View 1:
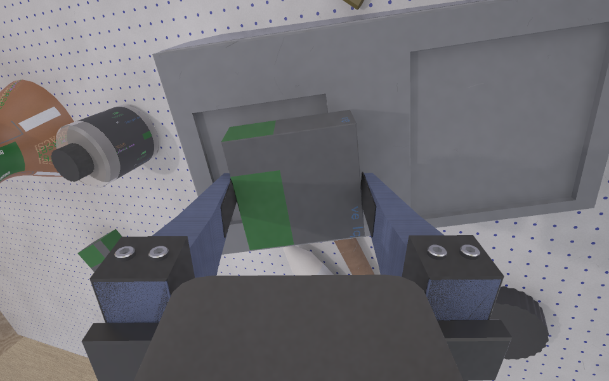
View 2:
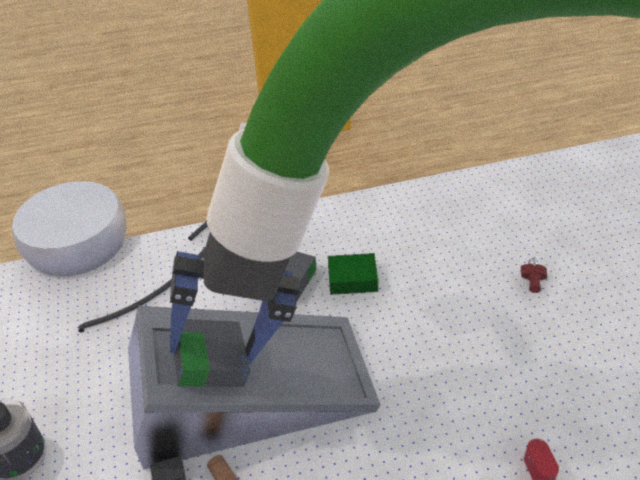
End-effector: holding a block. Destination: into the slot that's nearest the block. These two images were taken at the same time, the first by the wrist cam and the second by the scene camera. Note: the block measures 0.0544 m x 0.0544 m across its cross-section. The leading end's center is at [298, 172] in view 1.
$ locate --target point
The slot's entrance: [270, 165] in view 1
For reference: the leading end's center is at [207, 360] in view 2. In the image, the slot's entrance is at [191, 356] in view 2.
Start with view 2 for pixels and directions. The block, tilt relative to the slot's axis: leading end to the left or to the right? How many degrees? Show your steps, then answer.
Leading end at [207, 360]
20 mm back along its center line: [212, 344]
If it were straight, that would be at [212, 344]
The difference has a component of 0.0 px to the right
At about 1.23 px/mm, that's 0.0 / 1.23 = 0.0 mm
Its back end leans asin(0.0 / 20) = 0° that way
Answer: 0°

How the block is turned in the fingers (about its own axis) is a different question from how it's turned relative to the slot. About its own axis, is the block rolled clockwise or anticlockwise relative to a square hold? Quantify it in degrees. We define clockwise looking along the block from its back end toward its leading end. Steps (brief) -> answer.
Across its leading end, its midline runs from [174, 359] to [238, 361]
Square in the fingers, that would run from [174, 356] to [238, 365]
So it's rolled about 8° anticlockwise
Answer: anticlockwise, 8°

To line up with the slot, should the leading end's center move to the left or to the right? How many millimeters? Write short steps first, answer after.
Leading end at [207, 360], slot at [191, 356]
Gap along the axis ≈ 1.0 mm
Pushed straight in, it lands at [206, 361]
Its miss has a component of 16.4 px to the right
Scale that way ≈ 1.21 px/mm
Offset = 16.4 / 1.21 = 13.6 mm
Answer: left, 13.6 mm

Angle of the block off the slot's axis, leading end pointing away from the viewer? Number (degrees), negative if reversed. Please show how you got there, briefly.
If it were straight, the block would be seen about 43° from end-on
It's seen about 43° from end-on
Its back end leans 43 - 43 = 0°
Answer: 0
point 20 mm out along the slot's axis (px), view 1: [267, 183]
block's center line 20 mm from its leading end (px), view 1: [298, 192]
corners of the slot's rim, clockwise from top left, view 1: [192, 113], [325, 93], [339, 210], [224, 225]
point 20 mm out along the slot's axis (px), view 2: [196, 339]
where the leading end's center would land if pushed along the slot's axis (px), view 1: [298, 171]
